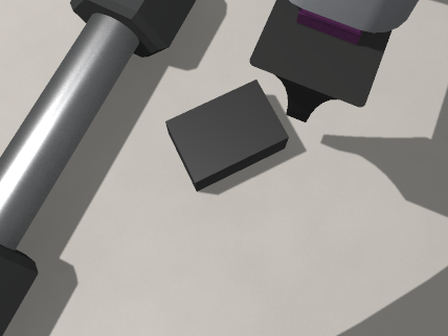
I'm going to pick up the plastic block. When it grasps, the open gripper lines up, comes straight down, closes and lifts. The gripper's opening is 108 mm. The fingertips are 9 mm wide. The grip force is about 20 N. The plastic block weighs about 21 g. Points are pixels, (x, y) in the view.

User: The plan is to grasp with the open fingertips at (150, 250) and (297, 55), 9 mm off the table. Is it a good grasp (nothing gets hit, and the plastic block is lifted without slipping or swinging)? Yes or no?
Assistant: Yes
